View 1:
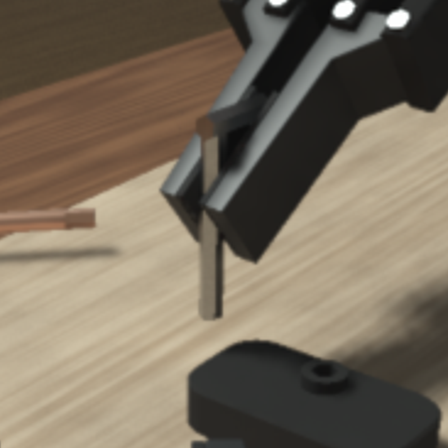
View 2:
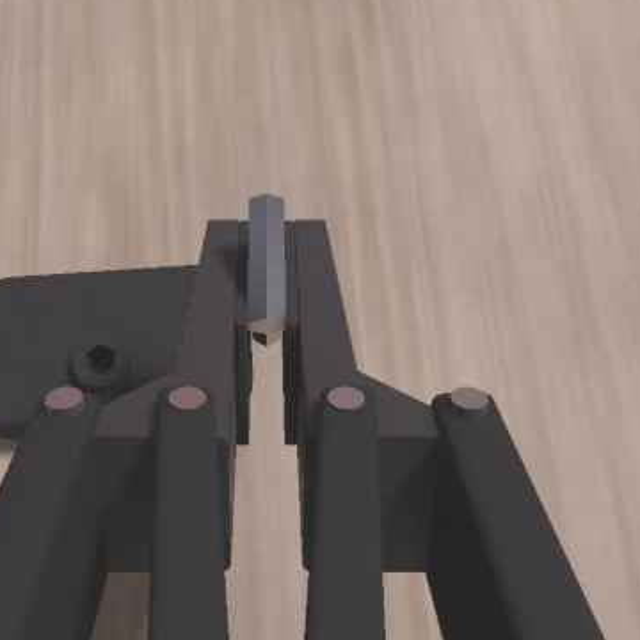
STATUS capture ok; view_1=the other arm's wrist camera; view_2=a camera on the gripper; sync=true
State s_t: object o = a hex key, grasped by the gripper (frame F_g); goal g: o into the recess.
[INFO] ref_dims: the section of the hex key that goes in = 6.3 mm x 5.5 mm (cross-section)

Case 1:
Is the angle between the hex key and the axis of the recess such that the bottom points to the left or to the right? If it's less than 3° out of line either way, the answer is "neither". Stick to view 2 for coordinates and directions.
neither
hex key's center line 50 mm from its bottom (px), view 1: (213, 124)

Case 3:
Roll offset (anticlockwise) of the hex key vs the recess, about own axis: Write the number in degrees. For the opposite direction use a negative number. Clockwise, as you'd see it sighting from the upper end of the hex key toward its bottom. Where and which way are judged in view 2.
-4
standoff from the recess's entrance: 5 mm
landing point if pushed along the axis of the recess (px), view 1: (210, 332)
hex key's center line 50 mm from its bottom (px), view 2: (266, 220)
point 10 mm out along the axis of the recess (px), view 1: (327, 334)
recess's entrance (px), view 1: (324, 370)
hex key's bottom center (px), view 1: (210, 316)

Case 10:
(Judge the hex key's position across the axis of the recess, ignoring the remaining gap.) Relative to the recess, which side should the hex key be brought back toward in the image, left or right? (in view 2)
Left

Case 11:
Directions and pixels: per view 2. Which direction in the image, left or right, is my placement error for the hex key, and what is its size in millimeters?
Right, 34 mm
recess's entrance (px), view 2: (100, 359)
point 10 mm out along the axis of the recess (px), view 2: (92, 342)
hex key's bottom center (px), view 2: (266, 333)
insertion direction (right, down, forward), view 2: [0.00, 0.41, 0.91]
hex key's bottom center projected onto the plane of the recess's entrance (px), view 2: (266, 341)
